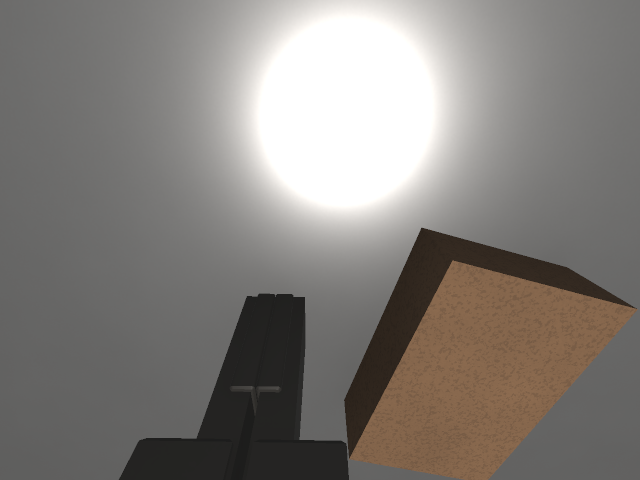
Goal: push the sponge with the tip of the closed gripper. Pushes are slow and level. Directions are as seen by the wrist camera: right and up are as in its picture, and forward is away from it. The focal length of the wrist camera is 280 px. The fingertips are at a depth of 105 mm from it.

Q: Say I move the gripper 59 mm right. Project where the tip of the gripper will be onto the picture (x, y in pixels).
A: [435, 320]

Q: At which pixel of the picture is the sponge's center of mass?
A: [455, 365]

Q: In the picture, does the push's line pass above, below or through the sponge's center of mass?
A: Above it

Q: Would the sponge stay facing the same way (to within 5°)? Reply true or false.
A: false
